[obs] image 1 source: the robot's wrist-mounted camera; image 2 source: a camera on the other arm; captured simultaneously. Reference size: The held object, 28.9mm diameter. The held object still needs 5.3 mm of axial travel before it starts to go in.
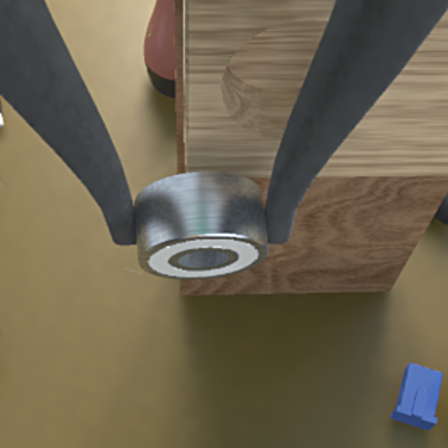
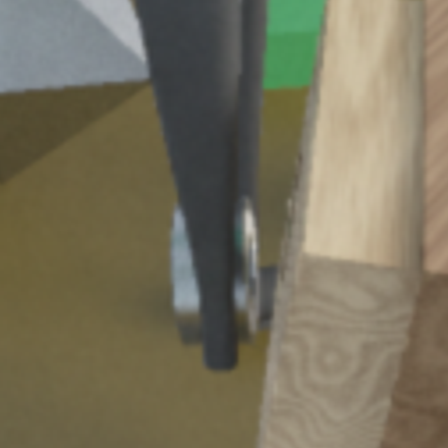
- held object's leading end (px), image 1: (198, 201)
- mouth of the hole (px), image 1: (297, 86)
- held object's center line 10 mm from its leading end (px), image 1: (202, 243)
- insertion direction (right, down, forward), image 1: [-0.04, -0.90, 0.43]
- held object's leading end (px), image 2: (251, 270)
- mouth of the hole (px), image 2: (290, 223)
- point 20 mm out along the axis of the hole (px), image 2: (178, 206)
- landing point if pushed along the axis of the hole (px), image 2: (277, 275)
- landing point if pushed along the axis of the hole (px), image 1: (197, 182)

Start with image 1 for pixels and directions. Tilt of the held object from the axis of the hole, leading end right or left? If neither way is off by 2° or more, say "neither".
neither

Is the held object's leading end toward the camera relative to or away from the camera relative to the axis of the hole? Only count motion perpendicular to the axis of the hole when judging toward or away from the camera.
away

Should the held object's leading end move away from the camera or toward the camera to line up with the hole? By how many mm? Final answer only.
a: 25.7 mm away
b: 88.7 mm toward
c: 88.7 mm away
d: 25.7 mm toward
d

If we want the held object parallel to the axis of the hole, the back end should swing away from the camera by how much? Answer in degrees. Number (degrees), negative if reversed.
-12.7

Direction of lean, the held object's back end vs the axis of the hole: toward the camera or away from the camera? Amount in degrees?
12.7° away

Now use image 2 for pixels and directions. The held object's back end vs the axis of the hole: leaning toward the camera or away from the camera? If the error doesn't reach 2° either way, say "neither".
away

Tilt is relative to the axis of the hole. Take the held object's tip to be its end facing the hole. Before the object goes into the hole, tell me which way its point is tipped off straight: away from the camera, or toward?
Toward
